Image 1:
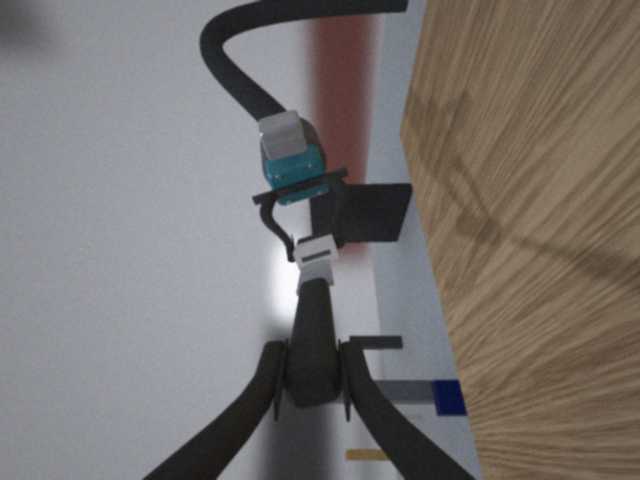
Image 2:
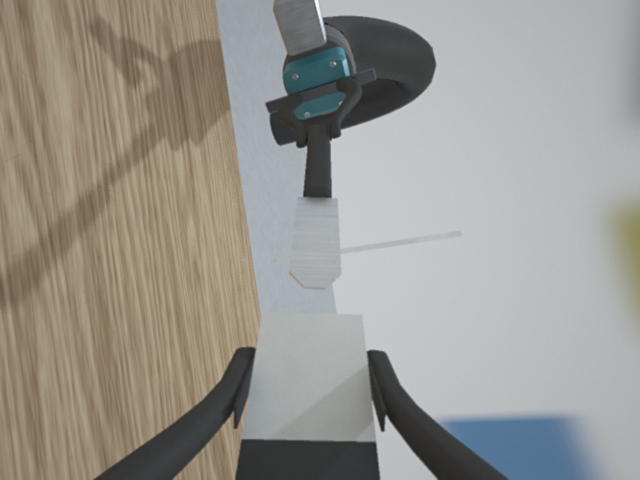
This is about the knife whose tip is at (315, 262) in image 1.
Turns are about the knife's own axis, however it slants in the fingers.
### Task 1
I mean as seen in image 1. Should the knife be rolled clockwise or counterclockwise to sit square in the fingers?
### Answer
Clockwise
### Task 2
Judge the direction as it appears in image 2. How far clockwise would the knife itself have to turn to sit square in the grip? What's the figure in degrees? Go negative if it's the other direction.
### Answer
-18
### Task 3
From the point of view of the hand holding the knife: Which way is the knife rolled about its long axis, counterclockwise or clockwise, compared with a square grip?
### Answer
Counterclockwise
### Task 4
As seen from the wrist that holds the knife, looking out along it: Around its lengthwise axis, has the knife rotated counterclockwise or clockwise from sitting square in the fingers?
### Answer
Counterclockwise
